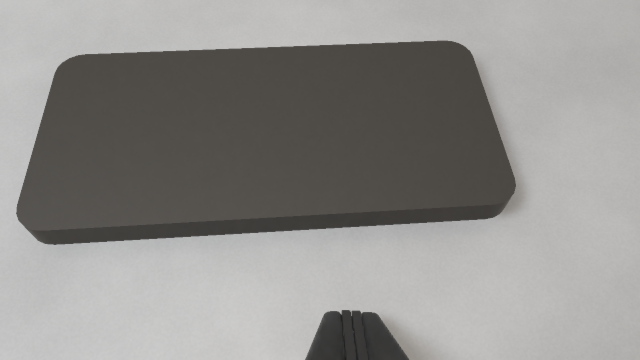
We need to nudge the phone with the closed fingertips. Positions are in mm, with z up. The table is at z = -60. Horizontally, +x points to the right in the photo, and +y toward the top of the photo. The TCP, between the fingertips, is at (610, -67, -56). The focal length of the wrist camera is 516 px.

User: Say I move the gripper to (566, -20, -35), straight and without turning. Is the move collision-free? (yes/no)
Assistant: yes

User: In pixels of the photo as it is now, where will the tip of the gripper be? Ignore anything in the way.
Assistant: (193, 128)

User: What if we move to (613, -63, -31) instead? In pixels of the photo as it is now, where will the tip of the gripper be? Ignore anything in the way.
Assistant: (367, 265)
